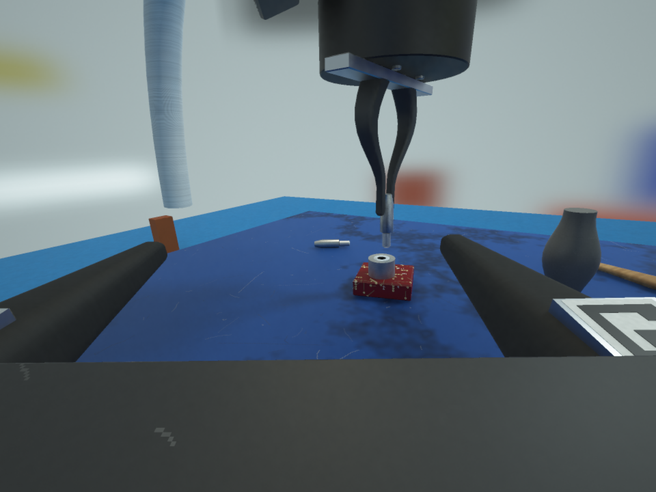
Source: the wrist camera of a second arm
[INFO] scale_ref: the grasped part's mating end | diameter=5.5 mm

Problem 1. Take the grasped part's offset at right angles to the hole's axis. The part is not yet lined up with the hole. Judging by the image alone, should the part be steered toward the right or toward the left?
Toward the left
